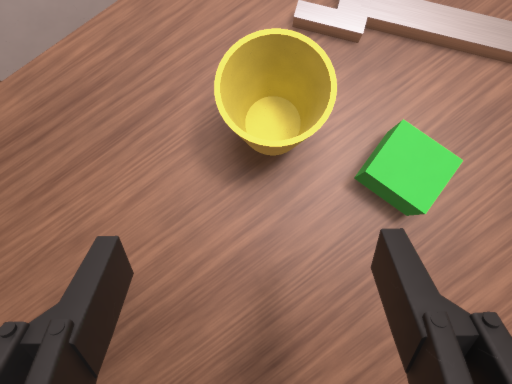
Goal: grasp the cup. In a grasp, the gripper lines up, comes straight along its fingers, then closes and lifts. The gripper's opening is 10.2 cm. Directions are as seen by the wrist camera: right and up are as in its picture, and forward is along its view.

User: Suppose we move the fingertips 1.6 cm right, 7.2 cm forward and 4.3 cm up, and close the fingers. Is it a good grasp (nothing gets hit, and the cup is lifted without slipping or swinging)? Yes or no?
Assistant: No

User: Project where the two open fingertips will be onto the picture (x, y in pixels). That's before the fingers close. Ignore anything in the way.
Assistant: (195, 165) and (360, 160)

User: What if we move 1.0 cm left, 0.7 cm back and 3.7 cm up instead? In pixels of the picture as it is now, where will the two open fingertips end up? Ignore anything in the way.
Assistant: (95, 165) and (355, 156)

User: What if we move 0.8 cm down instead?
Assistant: (126, 275) and (375, 269)

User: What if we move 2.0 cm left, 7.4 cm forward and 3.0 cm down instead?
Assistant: (139, 282) and (302, 278)

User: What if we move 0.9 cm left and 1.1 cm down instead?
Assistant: (104, 283) and (352, 277)

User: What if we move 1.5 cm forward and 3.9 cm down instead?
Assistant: (138, 334) and (363, 330)

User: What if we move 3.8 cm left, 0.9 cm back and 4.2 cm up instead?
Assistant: (21, 150) and (283, 142)

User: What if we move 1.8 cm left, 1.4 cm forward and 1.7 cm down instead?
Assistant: (99, 287) and (325, 282)

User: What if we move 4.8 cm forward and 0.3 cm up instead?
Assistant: (158, 234) and (345, 229)
